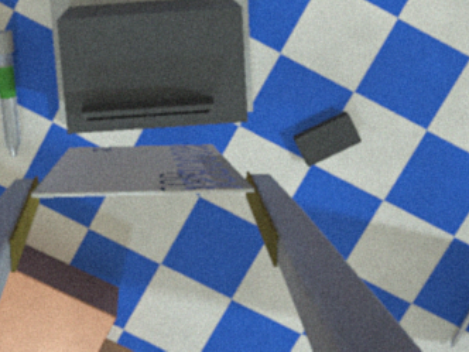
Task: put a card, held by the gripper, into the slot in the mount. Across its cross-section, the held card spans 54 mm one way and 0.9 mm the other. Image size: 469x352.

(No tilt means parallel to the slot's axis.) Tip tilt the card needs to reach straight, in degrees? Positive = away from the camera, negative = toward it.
-13°

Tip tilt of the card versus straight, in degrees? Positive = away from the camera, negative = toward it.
+13°

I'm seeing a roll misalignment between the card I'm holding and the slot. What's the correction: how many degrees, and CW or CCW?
3° CCW

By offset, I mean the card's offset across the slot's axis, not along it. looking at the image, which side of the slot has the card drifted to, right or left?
left

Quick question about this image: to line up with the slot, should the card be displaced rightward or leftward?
It should be displaced rightward.
